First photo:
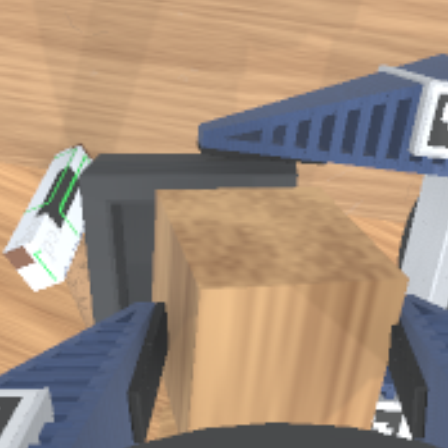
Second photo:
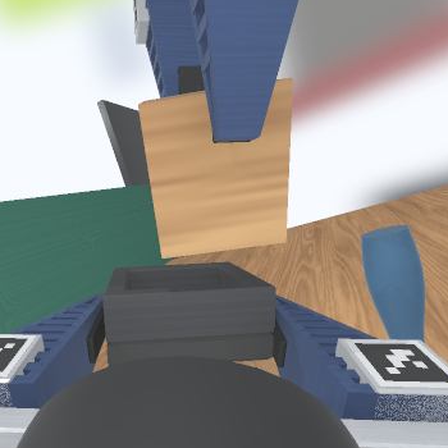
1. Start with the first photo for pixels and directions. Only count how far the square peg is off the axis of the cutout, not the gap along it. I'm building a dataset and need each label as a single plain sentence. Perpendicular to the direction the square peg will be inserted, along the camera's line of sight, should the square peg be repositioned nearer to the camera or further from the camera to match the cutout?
It should be repositioned further from the camera.

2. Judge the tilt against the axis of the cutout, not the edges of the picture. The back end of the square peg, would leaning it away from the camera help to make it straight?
No

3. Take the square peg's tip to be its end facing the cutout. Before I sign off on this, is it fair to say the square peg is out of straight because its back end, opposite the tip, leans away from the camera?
Yes

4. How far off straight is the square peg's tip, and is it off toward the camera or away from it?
4°, toward the camera

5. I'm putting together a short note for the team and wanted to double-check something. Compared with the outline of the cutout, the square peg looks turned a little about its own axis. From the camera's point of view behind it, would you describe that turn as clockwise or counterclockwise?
Clockwise

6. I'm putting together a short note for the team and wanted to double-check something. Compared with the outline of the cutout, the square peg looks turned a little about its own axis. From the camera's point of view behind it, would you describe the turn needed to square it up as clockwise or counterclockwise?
Counterclockwise

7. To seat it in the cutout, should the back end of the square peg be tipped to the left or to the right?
left

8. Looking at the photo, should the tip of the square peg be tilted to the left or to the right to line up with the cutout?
To the right.

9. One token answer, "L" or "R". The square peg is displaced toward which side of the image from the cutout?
R

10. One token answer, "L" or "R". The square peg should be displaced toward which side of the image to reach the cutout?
L

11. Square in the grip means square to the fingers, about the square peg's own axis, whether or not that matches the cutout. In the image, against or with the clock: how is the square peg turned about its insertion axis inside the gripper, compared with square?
with the clock

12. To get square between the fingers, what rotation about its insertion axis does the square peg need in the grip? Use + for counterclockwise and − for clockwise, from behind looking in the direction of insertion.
9°
